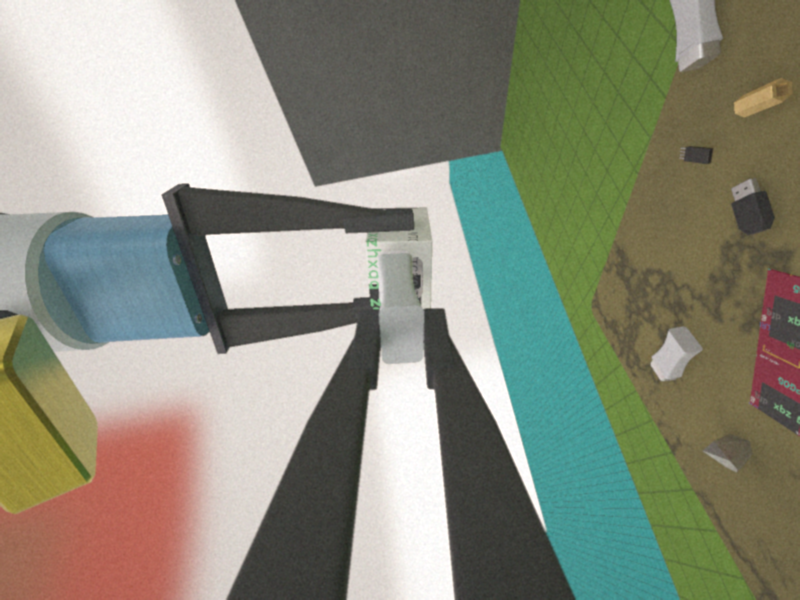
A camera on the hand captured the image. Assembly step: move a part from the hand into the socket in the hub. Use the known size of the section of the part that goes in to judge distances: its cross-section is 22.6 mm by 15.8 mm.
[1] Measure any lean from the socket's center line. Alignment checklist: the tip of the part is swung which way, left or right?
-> left
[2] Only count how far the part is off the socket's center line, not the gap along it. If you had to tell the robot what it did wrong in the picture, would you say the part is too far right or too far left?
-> I'd say it's too far left.
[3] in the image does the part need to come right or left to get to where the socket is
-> right
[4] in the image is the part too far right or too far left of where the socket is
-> too far left
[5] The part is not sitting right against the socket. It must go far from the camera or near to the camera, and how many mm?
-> Far from the camera, by 5.6 mm.
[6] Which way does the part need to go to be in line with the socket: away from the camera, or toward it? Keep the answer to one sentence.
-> It needs to go away from the camera.
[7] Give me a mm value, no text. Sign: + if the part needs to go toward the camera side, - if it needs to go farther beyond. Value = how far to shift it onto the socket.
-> -5.6
